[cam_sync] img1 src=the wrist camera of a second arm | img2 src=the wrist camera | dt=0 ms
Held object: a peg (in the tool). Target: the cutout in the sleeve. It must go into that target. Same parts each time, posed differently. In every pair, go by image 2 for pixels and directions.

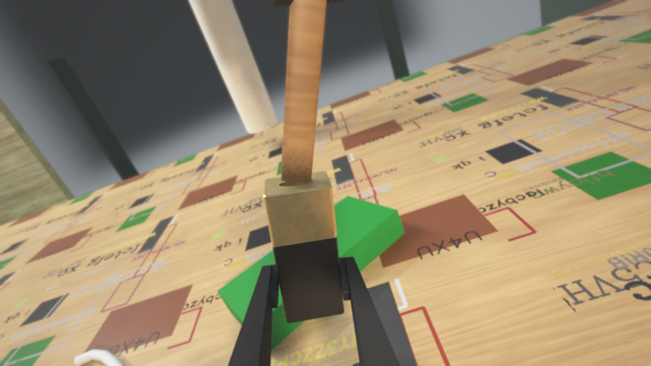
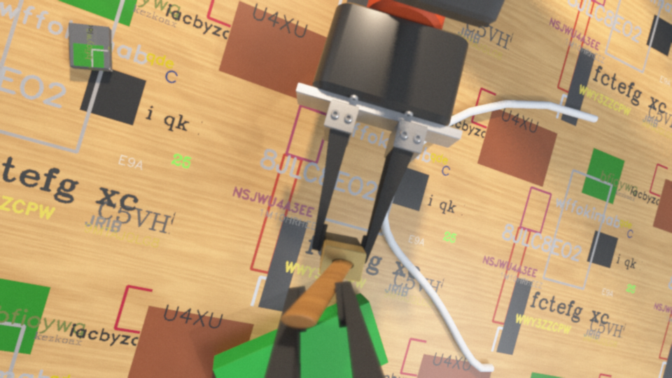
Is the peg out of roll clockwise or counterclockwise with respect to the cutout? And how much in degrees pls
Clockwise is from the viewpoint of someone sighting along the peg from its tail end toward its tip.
counterclockwise, 8°

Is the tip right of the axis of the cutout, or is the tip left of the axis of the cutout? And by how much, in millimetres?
right, 0.1 mm

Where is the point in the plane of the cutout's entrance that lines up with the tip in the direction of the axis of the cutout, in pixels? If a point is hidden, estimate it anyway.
(343, 262)

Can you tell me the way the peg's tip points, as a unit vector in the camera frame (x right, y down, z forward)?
[0.16, 0.00, 0.99]

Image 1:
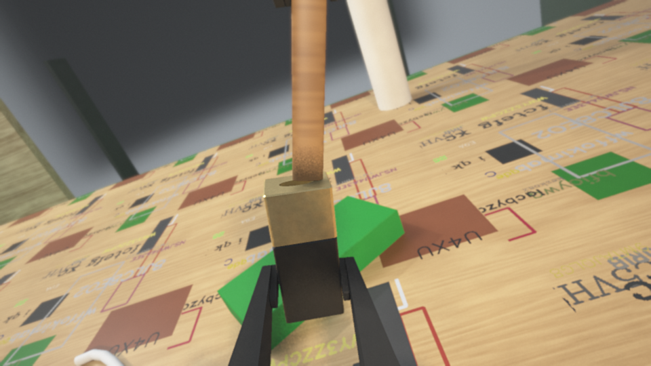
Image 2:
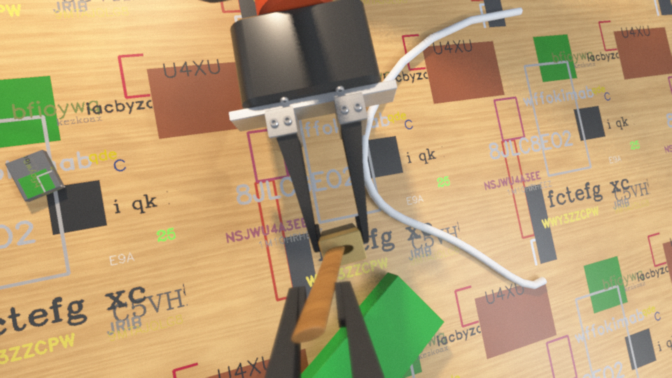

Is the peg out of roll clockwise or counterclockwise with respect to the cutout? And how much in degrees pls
counterclockwise, 5°

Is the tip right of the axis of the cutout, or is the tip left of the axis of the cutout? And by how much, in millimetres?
left, 3.9 mm

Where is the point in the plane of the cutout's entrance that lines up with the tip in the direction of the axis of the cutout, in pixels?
(335, 250)

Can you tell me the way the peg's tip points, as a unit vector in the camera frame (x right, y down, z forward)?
[0.08, -0.12, 0.99]

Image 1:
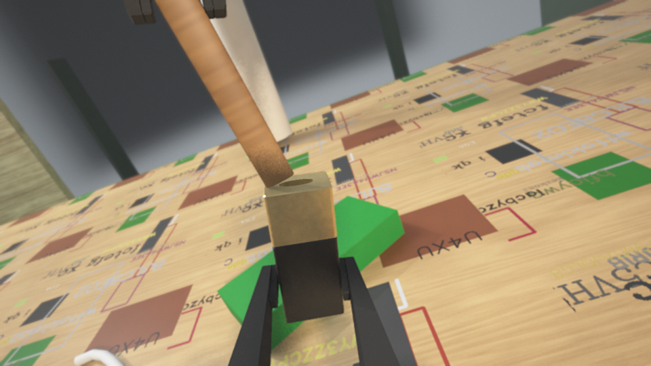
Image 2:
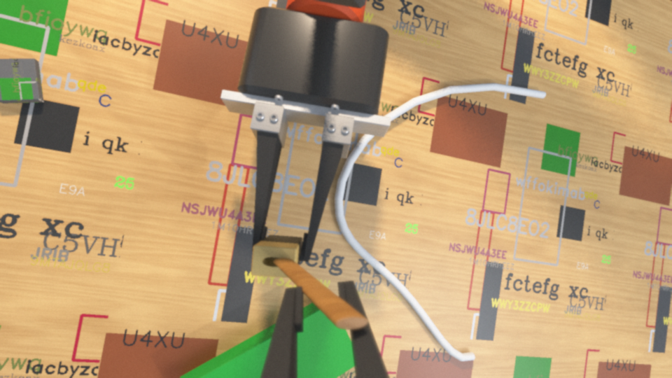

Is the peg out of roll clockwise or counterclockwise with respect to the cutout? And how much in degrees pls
counterclockwise, 1°

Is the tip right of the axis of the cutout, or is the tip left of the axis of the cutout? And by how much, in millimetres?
right, 5.0 mm

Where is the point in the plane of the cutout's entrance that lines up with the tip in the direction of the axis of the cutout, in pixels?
(283, 260)

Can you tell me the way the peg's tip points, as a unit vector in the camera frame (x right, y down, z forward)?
[-0.36, -0.03, 0.93]
